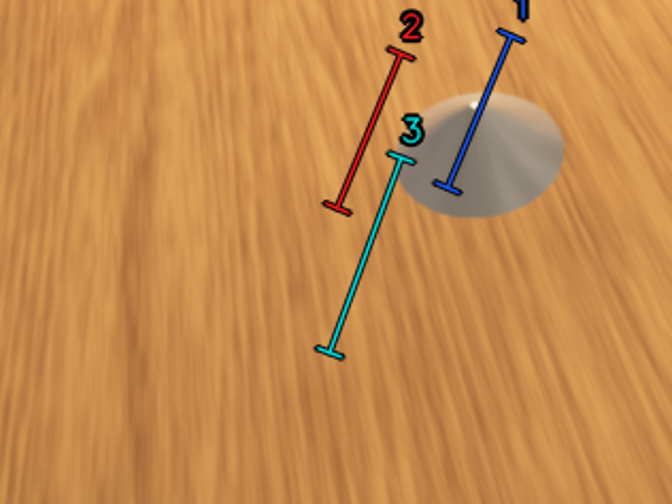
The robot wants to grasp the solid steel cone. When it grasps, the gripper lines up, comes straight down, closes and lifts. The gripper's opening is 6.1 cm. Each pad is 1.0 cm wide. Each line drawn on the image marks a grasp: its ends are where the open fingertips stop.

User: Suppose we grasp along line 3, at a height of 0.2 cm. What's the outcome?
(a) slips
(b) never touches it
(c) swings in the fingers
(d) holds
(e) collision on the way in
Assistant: e
